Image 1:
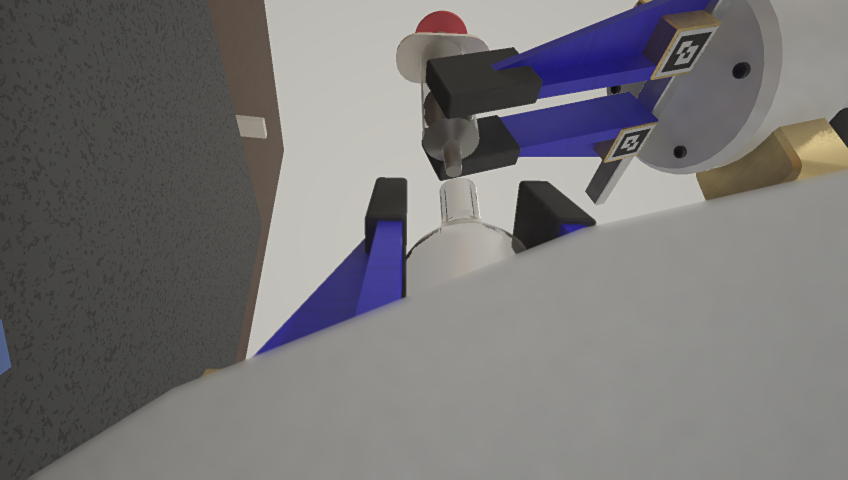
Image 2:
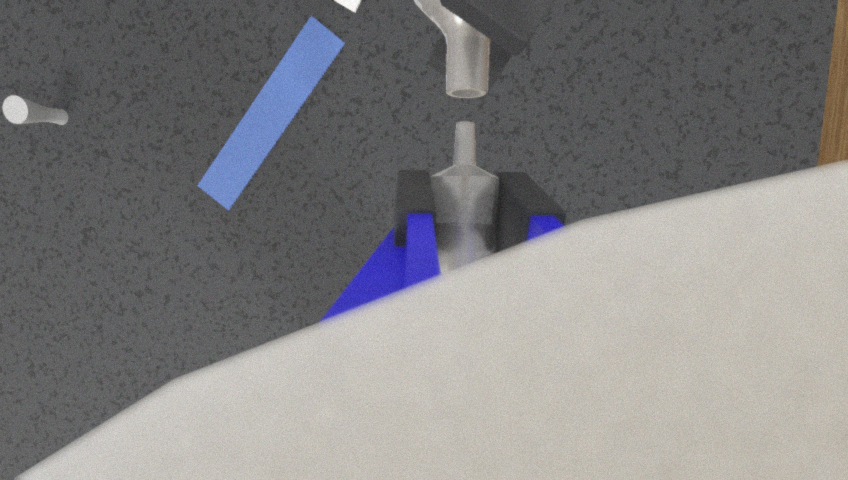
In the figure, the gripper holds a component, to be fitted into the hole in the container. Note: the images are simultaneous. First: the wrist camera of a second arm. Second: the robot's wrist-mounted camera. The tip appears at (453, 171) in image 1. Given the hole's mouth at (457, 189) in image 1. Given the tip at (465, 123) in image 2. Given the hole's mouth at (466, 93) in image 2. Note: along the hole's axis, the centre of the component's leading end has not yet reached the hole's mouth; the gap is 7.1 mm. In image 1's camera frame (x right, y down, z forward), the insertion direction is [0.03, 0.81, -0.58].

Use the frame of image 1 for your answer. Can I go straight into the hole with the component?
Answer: Yes. It's lined up and straight, so push it straight in.
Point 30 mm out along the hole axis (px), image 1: (450, 121)
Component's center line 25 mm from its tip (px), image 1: (448, 117)
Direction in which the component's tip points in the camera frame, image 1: [0.03, 0.81, -0.58]
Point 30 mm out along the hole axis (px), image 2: (463, 213)
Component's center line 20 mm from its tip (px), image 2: (463, 202)
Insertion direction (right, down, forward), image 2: [0.02, -0.99, -0.11]
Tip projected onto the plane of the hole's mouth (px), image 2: (466, 94)
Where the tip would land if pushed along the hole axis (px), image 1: (455, 189)
